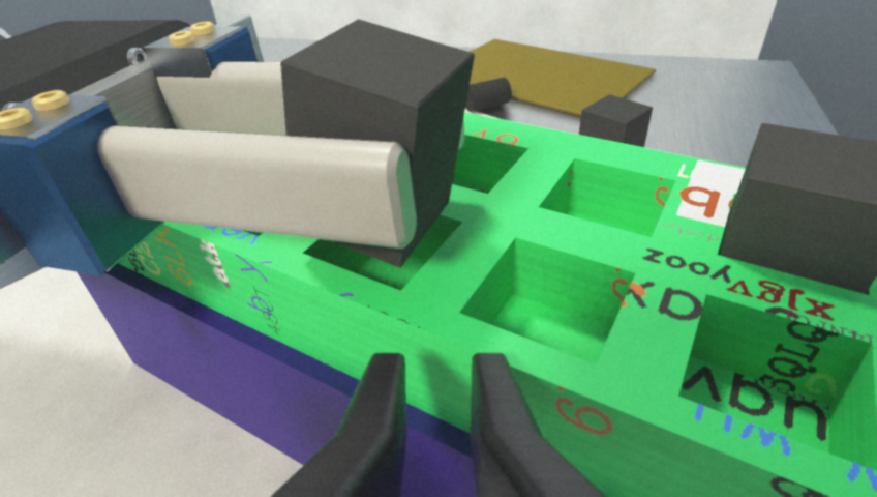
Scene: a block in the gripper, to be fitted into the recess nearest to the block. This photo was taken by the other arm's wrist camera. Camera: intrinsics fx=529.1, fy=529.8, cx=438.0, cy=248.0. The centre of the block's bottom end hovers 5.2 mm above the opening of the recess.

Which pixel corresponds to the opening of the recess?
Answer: [384, 236]

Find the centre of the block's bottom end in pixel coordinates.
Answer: [375, 214]

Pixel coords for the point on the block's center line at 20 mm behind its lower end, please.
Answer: [379, 135]

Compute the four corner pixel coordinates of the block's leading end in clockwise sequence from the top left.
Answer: [293, 226], [354, 168], [448, 203], [400, 269]

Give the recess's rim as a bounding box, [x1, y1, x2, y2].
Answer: [301, 194, 462, 290]

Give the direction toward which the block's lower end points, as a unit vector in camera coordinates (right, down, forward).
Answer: [-0.12, 0.73, 0.67]

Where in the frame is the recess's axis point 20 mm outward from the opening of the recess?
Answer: [373, 158]

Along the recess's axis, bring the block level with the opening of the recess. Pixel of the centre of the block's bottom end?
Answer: [377, 233]

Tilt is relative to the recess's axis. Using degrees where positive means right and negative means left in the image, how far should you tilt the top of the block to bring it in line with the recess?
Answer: -9°

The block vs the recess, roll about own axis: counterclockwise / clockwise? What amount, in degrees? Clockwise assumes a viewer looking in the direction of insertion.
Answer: 7° counterclockwise

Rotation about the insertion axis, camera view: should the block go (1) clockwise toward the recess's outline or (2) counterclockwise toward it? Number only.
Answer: 1

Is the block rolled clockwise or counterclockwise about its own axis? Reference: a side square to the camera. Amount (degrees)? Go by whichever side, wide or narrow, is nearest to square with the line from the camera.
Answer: 27° clockwise

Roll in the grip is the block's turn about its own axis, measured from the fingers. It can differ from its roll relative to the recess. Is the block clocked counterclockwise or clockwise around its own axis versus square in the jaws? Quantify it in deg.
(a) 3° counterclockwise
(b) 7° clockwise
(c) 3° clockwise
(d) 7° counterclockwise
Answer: b

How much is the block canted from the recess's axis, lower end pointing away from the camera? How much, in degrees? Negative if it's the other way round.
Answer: +6

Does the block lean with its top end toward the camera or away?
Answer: toward

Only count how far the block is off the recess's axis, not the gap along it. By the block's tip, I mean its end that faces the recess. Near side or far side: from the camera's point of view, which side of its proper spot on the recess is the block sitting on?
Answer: Far side
